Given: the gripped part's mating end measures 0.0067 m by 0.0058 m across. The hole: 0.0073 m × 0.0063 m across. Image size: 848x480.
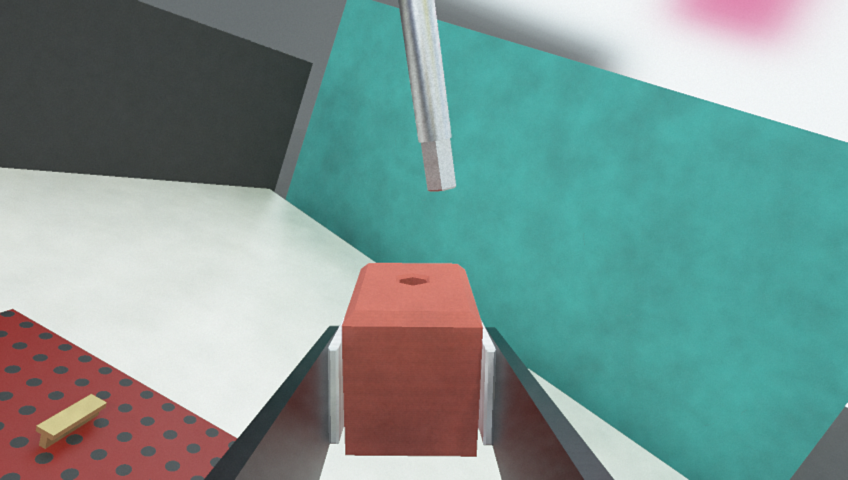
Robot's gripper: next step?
Tilt the gripped part's rear end 9° right, pivoting on its tip. Shift the gripped part 6.0 mm left and 9.3 mm farther from the camera. Then guide it straight in.
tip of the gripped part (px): (441, 188)
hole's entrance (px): (412, 279)
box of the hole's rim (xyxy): [399, 274, 426, 284]
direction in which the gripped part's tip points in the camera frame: [0.15, 0.95, 0.28]
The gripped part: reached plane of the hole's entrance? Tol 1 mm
no
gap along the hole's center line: 22.9 mm
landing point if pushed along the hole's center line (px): (439, 293)
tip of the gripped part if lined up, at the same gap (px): (413, 182)
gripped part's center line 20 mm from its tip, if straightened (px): (444, 86)
